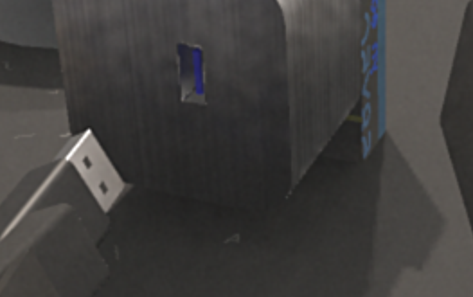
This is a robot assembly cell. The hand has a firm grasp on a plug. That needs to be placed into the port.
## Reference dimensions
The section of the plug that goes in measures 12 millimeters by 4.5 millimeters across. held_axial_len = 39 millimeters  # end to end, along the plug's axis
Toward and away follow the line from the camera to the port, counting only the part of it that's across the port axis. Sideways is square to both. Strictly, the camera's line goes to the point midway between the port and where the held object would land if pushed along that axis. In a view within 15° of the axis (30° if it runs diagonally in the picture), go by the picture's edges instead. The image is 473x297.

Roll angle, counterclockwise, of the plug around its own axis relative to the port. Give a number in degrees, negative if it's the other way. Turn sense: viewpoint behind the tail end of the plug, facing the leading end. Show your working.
Across its leading end, its midline runs from (80, 133) to (116, 189)
Matched to the port, that would run from (94, 131) to (102, 190)
So it's rolled about 27° counterclockwise
=> +27

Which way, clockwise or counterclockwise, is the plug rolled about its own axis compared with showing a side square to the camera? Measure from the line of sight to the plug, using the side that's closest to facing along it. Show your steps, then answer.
Across its leading end, its midline runs from (80, 133) to (116, 189)
Square to the camera, that would run from (70, 140) to (125, 182)
So it's rolled about 25° clockwise
=> clockwise

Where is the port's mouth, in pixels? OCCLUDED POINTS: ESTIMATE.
(191, 74)

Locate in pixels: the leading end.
(98, 161)

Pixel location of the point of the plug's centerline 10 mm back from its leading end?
(74, 192)

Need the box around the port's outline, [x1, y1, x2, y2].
[177, 43, 205, 104]

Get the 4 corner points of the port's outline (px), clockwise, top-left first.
(177, 43), (201, 47), (205, 104), (182, 100)

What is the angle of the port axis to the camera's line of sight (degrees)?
39°

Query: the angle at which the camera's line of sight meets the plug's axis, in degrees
40°

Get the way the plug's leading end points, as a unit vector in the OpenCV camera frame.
[0.34, -0.42, 0.84]

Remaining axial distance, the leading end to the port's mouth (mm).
35.0 mm

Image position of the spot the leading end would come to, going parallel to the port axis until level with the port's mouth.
(190, 73)

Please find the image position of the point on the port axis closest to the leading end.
(99, 162)
